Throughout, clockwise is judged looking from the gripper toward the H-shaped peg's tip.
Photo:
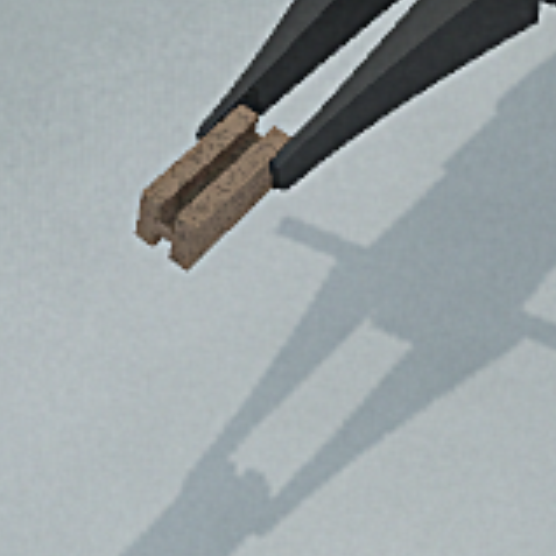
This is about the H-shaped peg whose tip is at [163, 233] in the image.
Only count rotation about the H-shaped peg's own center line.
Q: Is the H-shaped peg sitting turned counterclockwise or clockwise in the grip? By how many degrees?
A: Counterclockwise, 17°
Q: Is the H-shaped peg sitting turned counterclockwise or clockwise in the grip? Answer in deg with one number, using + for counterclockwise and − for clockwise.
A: 17
